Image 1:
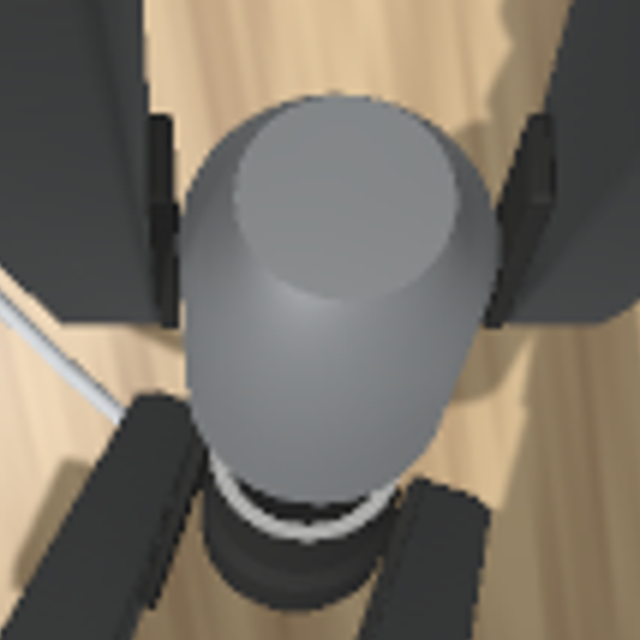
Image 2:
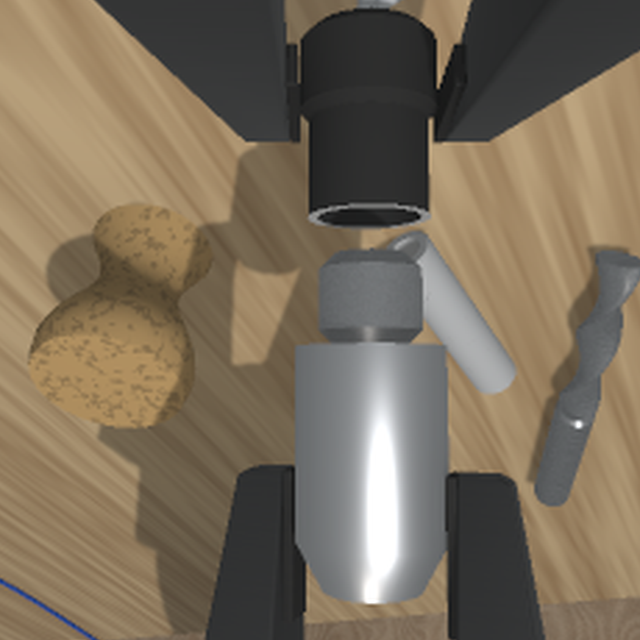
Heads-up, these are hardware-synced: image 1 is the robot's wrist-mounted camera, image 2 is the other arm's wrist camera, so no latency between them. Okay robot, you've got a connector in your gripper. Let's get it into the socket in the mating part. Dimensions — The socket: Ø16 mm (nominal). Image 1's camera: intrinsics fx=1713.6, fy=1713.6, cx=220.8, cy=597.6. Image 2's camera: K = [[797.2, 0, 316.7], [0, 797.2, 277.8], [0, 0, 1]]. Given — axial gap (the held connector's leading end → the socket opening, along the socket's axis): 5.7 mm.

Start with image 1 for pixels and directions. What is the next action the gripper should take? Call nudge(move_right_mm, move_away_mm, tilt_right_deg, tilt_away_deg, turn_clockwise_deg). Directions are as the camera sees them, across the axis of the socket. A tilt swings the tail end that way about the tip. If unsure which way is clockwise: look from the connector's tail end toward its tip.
nudge(0.0, 0.0, 0, 0, 0)
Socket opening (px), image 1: [306, 446]
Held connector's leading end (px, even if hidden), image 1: [309, 428]
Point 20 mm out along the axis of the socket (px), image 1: [317, 376]
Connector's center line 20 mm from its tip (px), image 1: [321, 352]
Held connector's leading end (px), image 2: [369, 254]
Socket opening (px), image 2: [369, 217]
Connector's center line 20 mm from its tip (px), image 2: [370, 386]
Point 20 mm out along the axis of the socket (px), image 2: [370, 348]
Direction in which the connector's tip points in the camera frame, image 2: [0.00, -0.99, 0.12]
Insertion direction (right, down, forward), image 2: [0.00, -0.99, 0.12]
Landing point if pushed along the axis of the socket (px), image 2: [369, 217]
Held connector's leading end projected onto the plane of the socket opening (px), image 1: [306, 446]

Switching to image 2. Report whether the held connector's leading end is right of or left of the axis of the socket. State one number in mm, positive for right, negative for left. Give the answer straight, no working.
0

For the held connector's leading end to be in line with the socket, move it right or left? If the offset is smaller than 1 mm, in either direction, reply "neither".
neither
